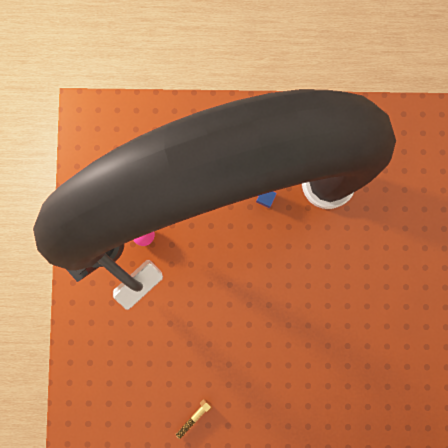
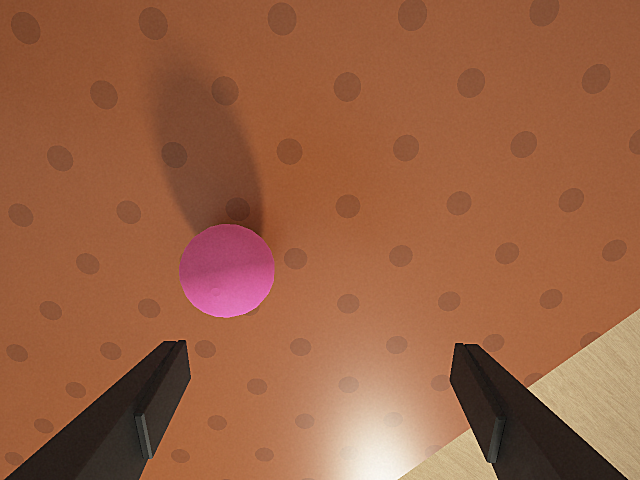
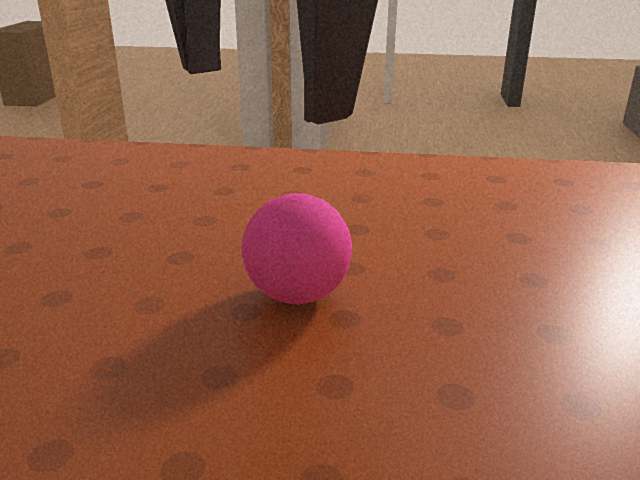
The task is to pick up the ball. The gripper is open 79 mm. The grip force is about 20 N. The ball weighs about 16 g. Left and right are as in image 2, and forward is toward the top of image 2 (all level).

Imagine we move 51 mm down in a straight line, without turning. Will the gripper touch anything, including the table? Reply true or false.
true
